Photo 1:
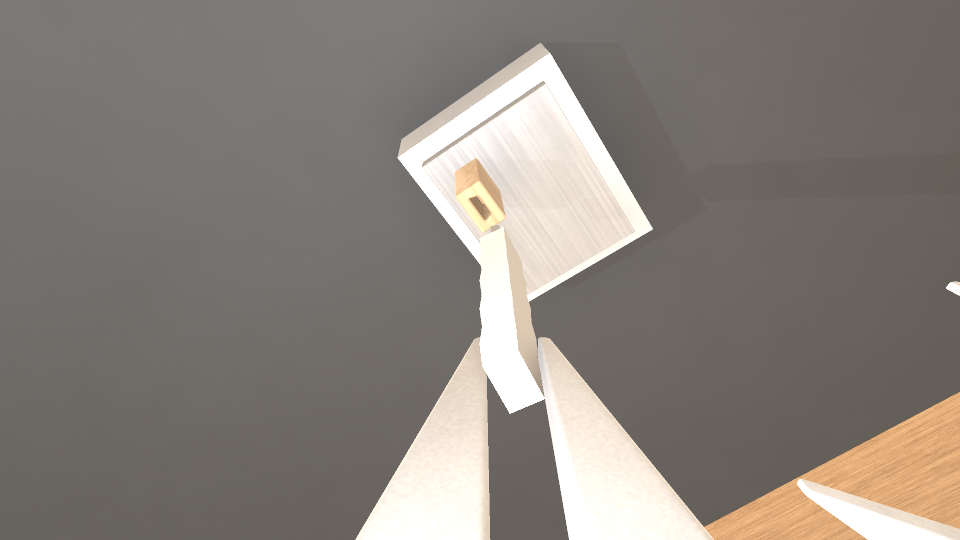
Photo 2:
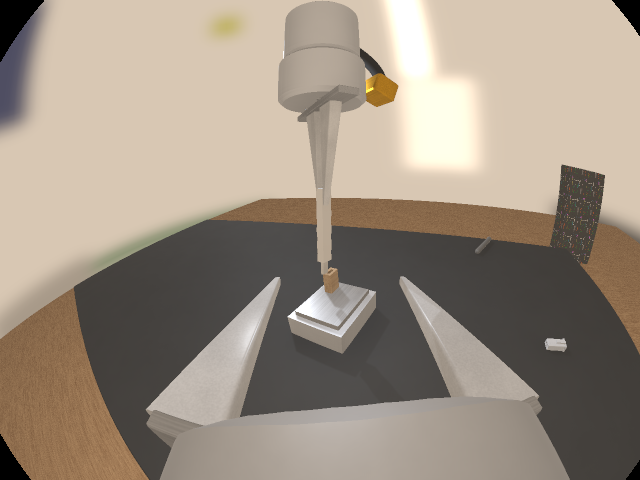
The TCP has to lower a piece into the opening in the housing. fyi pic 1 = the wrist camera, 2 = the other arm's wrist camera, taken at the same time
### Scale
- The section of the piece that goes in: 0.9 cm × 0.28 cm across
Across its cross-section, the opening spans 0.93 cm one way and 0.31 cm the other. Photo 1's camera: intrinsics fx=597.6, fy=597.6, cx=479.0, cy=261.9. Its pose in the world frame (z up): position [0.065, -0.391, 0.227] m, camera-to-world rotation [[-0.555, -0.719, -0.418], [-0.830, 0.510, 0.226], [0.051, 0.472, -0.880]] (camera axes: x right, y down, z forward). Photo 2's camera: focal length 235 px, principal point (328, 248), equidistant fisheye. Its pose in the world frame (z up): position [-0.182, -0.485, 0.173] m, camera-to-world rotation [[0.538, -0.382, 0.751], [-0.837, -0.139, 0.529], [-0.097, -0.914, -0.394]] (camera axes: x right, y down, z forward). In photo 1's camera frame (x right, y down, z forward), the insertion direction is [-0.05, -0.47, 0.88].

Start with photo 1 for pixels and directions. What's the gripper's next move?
Tilt the piece's back end 7° further from the camera, pivoting on its tip. Twist it 7° anticlockwise, as seen from its back end. Shift the piece 4.4 mm to the left and 9.1 mm nearer to the camera. Then push it straight in.
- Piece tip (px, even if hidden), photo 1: (499, 235)
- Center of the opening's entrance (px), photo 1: (481, 208)
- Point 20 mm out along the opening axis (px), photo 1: (484, 235)
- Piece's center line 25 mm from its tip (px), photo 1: (502, 263)
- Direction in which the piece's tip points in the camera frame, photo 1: [0.00, -0.37, 0.93]
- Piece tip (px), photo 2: (324, 273)
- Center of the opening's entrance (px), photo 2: (330, 271)
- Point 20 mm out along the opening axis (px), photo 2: (328, 254)
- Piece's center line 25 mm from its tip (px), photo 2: (324, 250)
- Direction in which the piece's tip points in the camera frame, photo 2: [0.01, 0.95, 0.31]
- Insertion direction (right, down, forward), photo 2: [0.10, 0.91, 0.39]
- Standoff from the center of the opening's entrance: 2.9 mm
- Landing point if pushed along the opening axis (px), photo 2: (325, 275)
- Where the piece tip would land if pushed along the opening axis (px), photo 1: (498, 231)

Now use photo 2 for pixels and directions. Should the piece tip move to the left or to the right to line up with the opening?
Right

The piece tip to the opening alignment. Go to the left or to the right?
Right
